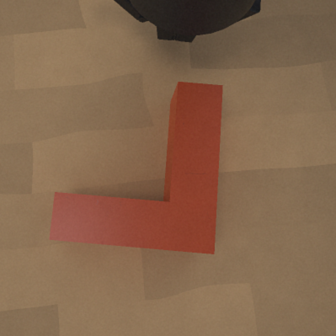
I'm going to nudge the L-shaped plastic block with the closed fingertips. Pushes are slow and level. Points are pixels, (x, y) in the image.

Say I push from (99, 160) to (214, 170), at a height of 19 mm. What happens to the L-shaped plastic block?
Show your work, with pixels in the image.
In the image, it goes mostly right.
The center of mass is at (158, 189).
The push's line passes above the center of mass.
Pushing right, above the center of mass, turns it clockwise.
Answer: It slides, and turns clockwise by about 15° (seen from above).
